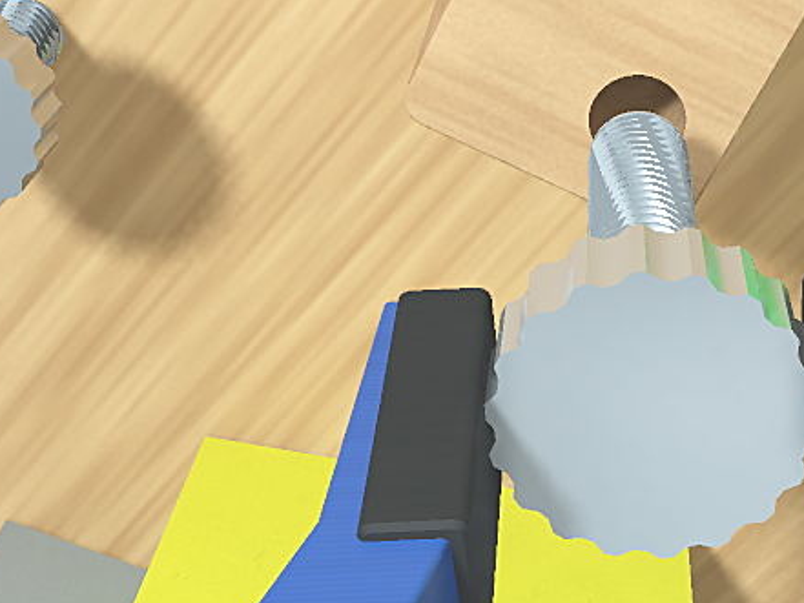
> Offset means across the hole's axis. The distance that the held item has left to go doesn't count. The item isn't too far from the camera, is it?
No, it isn't.
